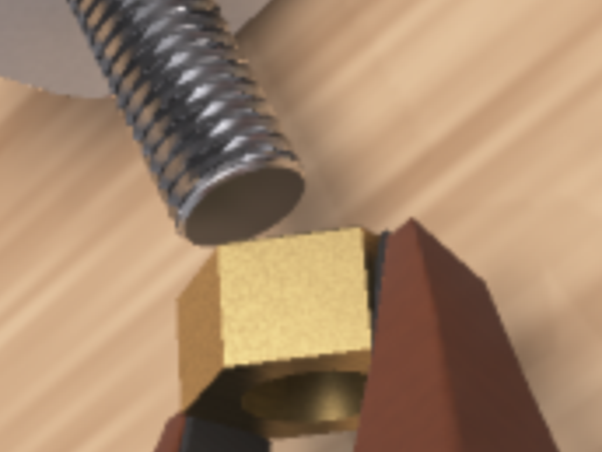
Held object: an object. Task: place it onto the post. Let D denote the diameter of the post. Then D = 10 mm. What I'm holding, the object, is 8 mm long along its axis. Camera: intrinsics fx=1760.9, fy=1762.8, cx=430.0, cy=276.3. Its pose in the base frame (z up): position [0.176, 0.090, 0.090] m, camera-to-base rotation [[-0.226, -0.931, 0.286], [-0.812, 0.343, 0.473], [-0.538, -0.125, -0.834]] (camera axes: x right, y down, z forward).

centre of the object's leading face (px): [309, 279]
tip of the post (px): [244, 207]
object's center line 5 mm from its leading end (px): [314, 347]
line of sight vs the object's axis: 67°
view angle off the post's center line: 61°
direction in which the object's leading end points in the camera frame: [-0.10, -0.92, 0.38]
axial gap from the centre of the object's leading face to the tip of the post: 6.8 mm
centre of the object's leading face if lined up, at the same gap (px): [284, 287]
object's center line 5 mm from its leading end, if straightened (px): [340, 339]
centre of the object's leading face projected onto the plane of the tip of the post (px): [269, 200]

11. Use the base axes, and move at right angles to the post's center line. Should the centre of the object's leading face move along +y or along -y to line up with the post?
+y

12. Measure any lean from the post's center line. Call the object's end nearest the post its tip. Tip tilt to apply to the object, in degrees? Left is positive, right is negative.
+21°

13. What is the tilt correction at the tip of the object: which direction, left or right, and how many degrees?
Left, 21°

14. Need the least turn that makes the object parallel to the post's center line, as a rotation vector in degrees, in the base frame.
[2, -9, 19]

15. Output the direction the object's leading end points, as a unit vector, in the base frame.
[0.99, -0.06, -0.15]

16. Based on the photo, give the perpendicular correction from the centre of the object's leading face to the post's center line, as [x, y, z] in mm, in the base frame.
[-0.3, 1.2, 1.4]

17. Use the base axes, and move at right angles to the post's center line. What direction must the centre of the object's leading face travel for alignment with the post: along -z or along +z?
+z

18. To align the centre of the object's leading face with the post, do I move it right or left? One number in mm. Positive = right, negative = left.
-1.7

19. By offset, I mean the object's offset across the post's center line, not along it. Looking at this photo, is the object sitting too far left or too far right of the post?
It's sitting too far right.
